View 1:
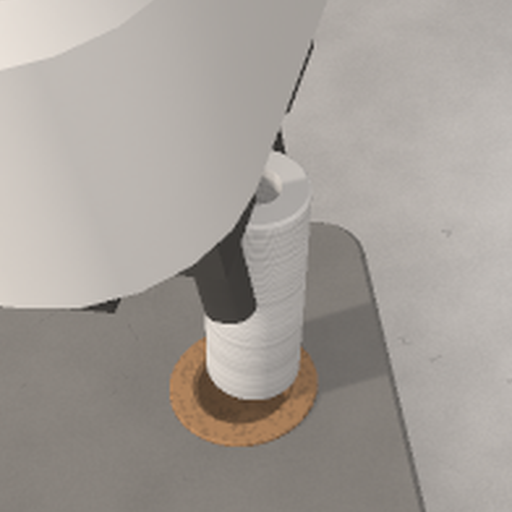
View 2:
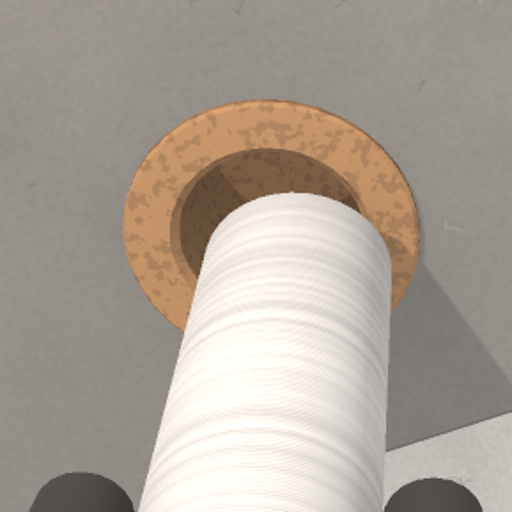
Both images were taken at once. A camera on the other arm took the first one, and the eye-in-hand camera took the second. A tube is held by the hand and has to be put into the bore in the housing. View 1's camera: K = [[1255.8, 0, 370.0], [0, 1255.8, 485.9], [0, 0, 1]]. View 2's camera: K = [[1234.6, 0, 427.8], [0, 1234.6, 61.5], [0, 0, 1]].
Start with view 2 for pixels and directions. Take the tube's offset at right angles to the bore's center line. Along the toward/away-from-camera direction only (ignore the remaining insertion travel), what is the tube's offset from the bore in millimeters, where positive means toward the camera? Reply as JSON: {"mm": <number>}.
{"mm": -1}

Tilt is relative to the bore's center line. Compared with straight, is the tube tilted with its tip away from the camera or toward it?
It's tilted with its tip toward the camera.

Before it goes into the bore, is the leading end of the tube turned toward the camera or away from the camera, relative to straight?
toward

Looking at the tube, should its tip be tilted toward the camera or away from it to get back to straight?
away

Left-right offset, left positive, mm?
-3 mm

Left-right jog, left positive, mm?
3 mm

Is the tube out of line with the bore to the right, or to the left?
right
